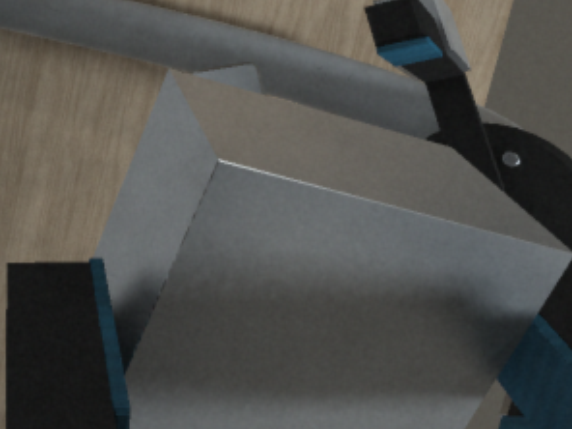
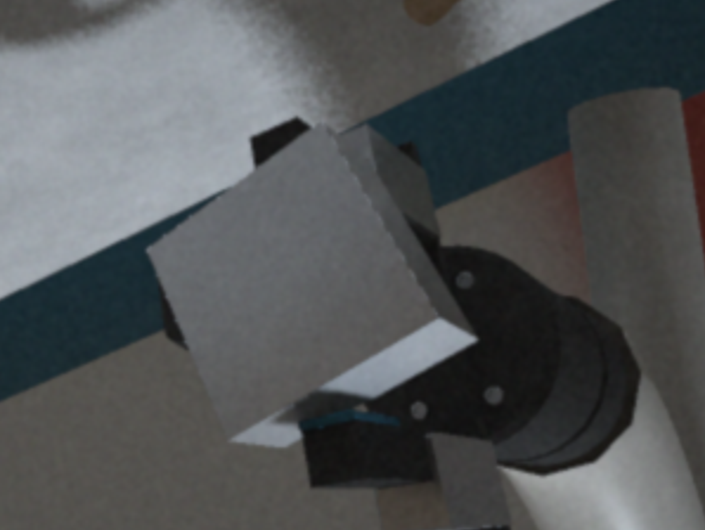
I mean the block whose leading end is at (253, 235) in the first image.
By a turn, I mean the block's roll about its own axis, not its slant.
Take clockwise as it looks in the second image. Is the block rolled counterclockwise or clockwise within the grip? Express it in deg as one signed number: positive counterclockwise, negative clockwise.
17
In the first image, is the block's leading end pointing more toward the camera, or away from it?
Away
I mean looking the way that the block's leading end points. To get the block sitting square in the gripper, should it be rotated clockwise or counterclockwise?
Counterclockwise
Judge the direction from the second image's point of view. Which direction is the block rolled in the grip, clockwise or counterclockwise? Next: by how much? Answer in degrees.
Counterclockwise, 17°
